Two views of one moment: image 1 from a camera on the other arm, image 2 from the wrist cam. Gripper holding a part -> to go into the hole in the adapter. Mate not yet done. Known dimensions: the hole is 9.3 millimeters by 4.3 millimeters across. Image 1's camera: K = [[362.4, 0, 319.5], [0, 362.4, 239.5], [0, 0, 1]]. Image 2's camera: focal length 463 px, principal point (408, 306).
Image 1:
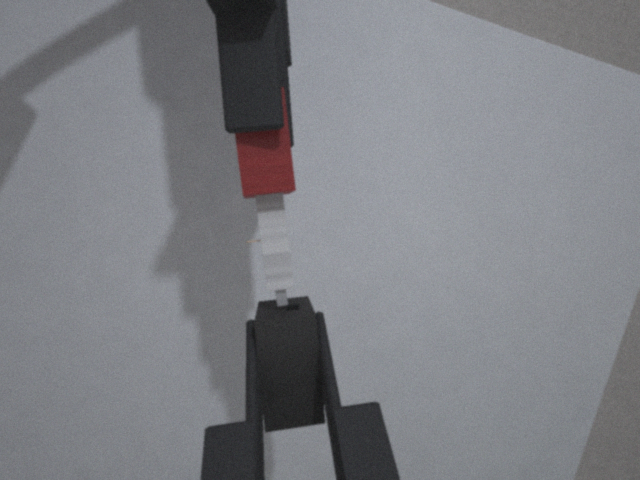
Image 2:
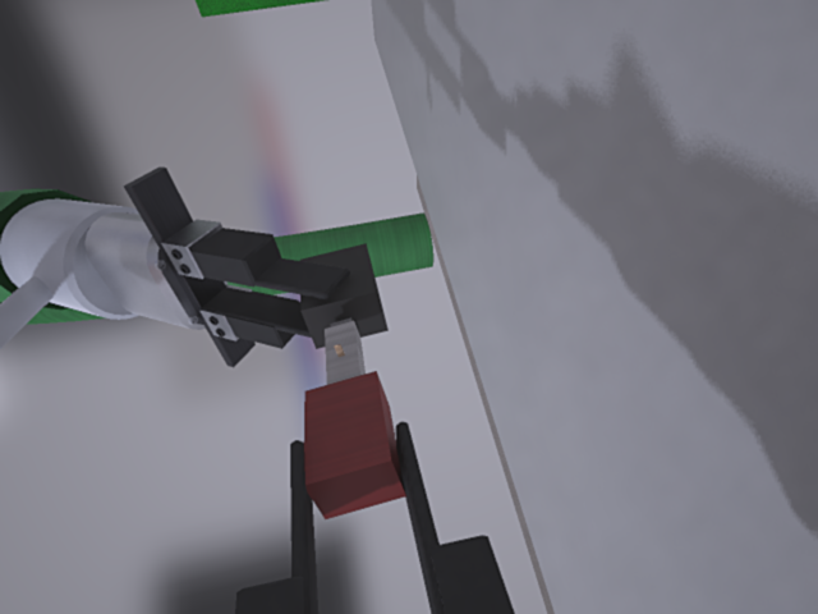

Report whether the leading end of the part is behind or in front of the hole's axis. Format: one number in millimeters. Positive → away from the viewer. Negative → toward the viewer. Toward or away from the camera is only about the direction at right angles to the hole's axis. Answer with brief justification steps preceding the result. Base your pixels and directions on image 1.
Image 1: tip at (282, 303), hole at (292, 307)
Image 2: tip at (342, 324), hole at (345, 327)
Let g be the gap along the axis, d the offset away from image 1's camera, and s the offset to the right in image 1
s ≈ -3.8 mm
In image 1 it looks 1.9 mm out along the axis: 0.97 g + 0.24 d = 1.9
In image 2 it looks -1.1 mm across the axis (right is positive): 0.99 d + 0.12 s = -1.1
Solving: g = 2.1 mm, d = -0.7 mm
=> -0.7
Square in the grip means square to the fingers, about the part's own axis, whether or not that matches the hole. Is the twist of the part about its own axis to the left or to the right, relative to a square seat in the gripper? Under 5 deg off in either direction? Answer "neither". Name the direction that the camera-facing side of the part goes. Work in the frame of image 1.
right
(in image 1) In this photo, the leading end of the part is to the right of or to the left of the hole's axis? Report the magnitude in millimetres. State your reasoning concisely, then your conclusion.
Tip at (282, 303), hole at (292, 307)
Gap along the axis ≈ 2.1 mm
Pushed straight in, it lands at (282, 308)
Its miss has a component of 10.1 px to the left
Scale that way ≈ 2.65 px/mm
Offset = 10.1 / 2.65 = 3.8 mm
=> 3.8 mm left
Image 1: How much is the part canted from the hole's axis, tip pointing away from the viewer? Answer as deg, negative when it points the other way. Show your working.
If it were straight, the part would be seen about 77° from end-on
It's seen about 76° from end-on
Its tail end leans 77 - 76 = 1° toward the viewer, so its tip points away from the viewer
=> 1
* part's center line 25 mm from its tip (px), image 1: (273, 237)
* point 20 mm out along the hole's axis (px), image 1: (287, 255)
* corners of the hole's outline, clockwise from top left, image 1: (286, 304), (297, 303), (298, 309), (287, 310)
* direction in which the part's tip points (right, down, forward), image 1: [0.11, 0.99, 0.09]
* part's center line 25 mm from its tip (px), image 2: (345, 366)
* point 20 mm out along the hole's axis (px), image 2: (350, 360)
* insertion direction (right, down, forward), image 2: [-0.20, -0.59, 0.78]
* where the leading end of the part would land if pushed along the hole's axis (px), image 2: (341, 320)
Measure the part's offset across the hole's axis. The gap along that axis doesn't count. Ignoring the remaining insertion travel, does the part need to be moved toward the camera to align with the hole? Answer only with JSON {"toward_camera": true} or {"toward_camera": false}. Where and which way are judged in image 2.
{"toward_camera": false}
